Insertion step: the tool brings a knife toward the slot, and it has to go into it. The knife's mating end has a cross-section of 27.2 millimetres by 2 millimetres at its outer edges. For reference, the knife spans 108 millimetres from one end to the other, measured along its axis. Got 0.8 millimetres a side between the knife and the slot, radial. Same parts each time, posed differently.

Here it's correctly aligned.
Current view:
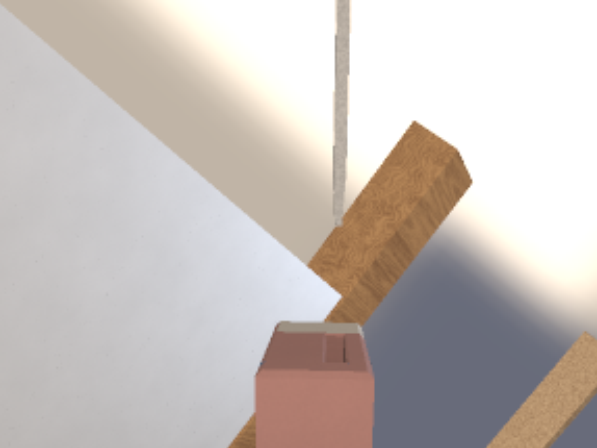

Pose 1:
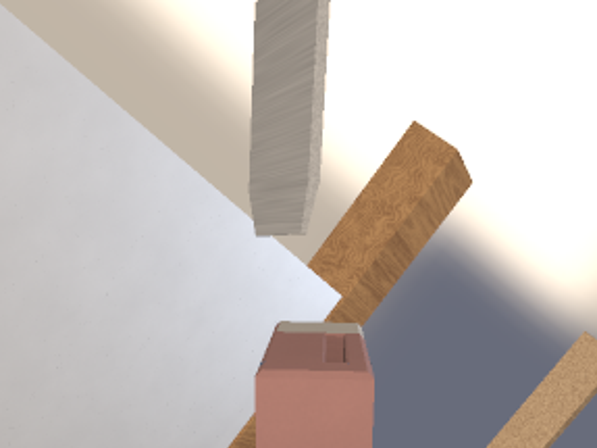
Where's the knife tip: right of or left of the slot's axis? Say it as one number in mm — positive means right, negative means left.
-11
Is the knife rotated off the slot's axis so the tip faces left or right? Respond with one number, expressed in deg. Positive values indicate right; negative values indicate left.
-3
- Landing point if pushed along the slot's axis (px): x=280, y=345

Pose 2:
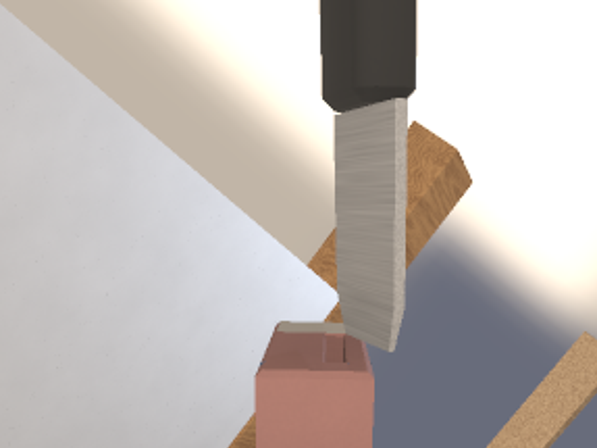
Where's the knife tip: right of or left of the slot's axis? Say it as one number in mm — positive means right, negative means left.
6
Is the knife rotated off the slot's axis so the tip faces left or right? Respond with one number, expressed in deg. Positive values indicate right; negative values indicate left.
2
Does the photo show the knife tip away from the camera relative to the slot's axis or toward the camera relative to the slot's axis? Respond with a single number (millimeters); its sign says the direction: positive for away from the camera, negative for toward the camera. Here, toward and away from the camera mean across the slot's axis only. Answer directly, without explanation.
0
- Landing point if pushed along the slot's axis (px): x=368, y=347

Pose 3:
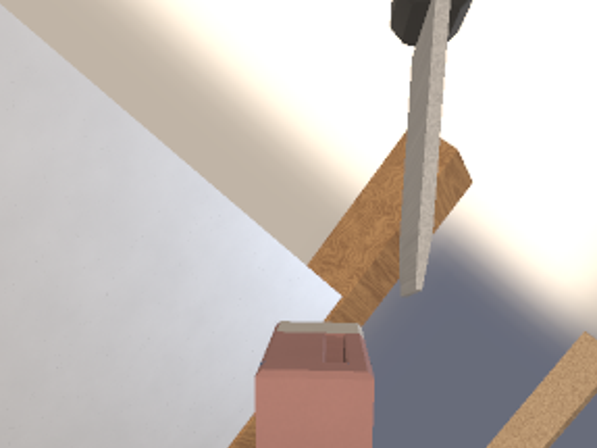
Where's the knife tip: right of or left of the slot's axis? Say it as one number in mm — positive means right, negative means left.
13
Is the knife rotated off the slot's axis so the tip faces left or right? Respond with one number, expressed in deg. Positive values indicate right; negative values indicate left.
-1
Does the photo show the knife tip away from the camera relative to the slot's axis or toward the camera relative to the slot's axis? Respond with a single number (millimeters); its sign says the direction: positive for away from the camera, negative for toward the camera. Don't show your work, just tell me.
-15
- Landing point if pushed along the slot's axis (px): x=406, y=365

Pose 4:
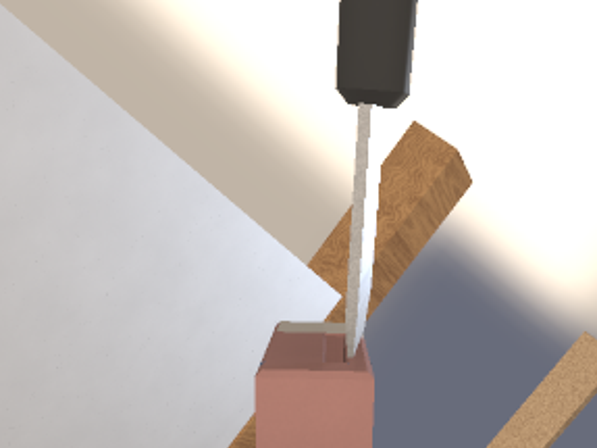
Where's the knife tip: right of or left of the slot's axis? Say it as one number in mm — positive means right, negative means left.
4
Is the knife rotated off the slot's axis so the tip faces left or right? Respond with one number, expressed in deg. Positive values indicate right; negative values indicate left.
-2
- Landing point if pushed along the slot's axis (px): x=356, y=347

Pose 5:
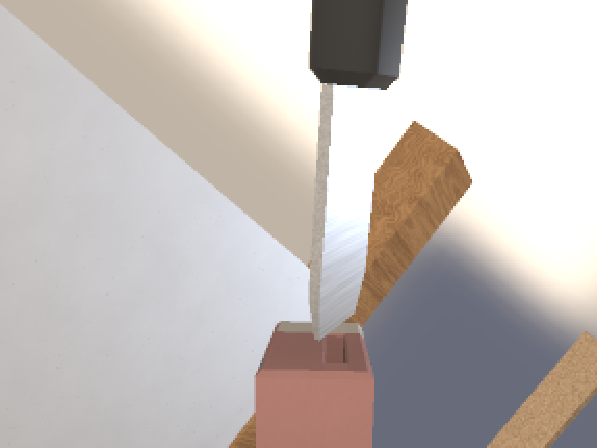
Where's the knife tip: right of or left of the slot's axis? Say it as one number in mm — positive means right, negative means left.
0
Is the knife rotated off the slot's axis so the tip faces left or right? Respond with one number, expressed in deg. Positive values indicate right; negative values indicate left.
-3
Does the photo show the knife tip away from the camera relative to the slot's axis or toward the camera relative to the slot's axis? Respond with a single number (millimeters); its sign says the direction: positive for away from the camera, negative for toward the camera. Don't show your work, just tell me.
1
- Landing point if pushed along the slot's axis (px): x=335, y=346

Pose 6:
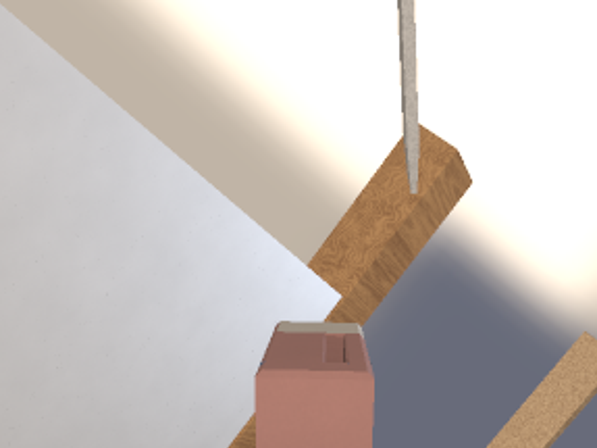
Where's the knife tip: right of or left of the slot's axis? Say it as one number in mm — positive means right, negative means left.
13
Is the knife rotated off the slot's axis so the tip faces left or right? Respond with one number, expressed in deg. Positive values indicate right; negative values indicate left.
6
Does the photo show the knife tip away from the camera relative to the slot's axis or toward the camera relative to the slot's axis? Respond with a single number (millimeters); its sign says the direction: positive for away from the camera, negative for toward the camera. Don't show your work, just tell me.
11
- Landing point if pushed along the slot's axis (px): x=403, y=338

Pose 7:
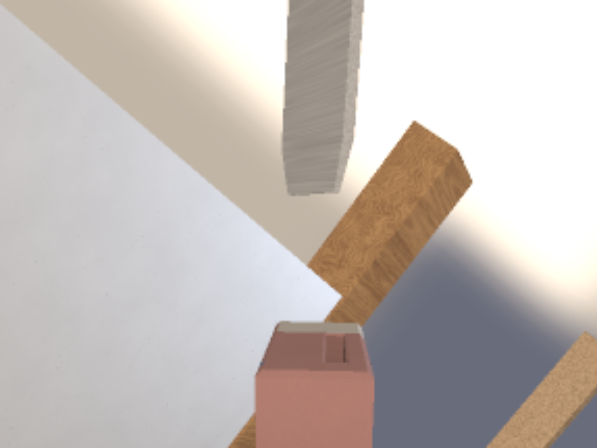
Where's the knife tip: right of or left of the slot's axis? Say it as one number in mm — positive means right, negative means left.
-5
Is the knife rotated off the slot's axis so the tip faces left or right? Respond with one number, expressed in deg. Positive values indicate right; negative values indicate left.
-3
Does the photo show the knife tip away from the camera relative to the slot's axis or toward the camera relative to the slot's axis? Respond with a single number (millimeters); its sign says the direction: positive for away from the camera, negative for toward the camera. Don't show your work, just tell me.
2
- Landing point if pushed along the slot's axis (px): x=310, y=343
